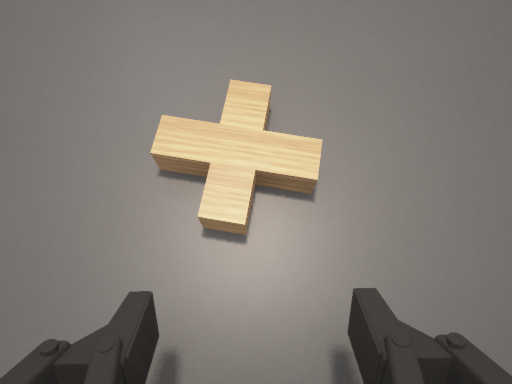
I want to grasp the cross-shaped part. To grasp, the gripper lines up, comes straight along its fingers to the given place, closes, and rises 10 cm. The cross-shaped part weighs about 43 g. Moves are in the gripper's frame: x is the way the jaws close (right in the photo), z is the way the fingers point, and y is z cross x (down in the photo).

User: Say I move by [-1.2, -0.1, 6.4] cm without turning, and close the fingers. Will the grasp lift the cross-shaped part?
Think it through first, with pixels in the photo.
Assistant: Open fingertips: [161, 221] and [294, 220]
Their height above the table: 1.4 cm
Way in: clear.
The fingers overlap it by 0.7 cm from their tips.
Width at the pads: 2.4 cm
Once gripped, the pads press on it about 5° from head-on.
Weight: about 43 g
Center of mass: [237, 155]
The pads can hold that.
Answer: Yes

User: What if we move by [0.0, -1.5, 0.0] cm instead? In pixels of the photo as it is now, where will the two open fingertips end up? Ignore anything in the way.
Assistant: [150, 278] and [354, 275]

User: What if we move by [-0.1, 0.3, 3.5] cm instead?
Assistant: [173, 261] and [327, 259]

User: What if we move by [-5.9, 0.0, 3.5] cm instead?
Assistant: [38, 257] and [193, 255]

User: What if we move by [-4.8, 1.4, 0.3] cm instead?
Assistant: [30, 339] and [213, 336]
